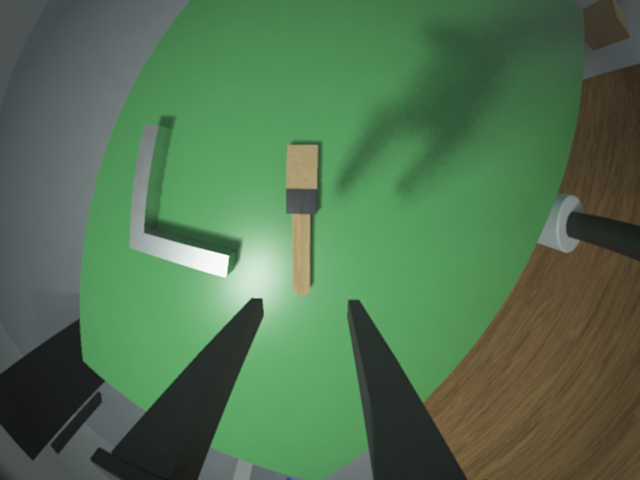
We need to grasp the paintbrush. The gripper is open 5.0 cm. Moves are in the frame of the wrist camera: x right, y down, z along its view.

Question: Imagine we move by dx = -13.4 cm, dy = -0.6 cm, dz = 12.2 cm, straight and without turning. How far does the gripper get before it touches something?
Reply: About 16.2 cm

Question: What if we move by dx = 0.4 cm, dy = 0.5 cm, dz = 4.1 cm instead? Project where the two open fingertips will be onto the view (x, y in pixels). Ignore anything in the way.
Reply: (280, 298) and (346, 299)

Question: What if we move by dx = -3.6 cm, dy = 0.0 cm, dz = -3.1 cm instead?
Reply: (185, 316) and (277, 325)
